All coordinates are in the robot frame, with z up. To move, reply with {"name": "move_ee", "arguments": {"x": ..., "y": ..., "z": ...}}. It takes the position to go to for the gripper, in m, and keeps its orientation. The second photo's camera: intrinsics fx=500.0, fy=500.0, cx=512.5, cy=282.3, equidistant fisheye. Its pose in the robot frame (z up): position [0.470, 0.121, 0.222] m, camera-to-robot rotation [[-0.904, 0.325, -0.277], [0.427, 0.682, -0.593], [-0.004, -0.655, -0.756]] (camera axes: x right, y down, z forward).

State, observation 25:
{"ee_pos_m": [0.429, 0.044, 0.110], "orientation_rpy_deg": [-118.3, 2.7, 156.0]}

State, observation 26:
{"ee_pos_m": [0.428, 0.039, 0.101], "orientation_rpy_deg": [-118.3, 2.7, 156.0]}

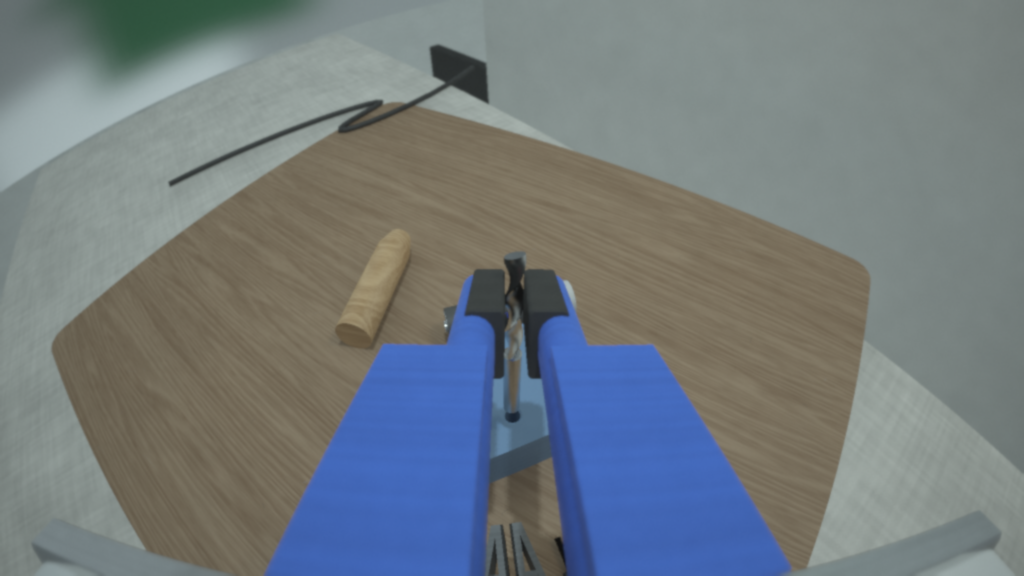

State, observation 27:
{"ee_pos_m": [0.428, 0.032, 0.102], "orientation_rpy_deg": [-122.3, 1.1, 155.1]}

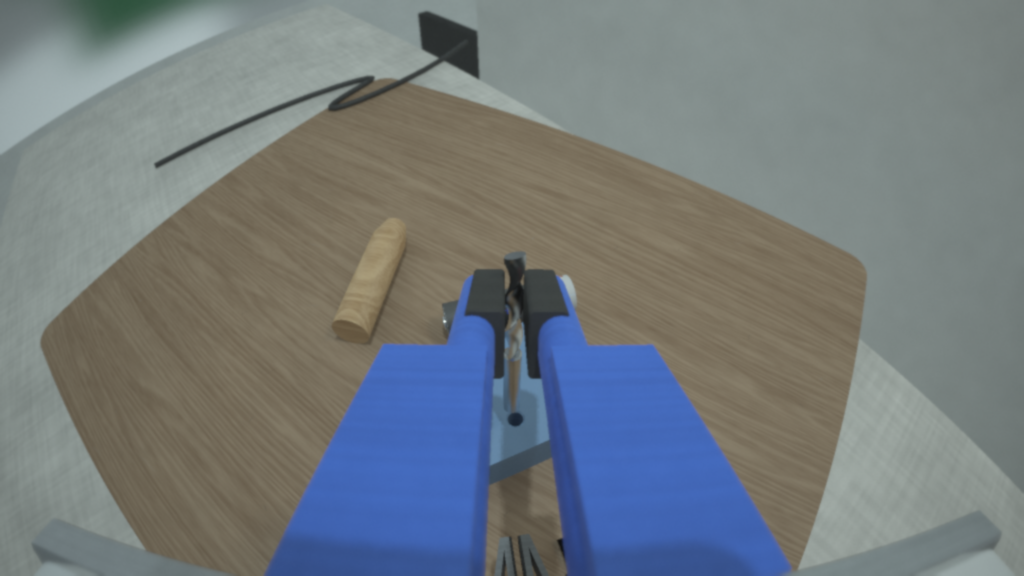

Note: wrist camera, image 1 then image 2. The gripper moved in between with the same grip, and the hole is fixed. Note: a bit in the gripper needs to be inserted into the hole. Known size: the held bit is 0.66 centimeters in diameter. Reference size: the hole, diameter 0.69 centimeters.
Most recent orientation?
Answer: [-122.3, 1.1, 155.1]

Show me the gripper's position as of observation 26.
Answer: [0.428, 0.039, 0.101]

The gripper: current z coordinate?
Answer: 0.102 m
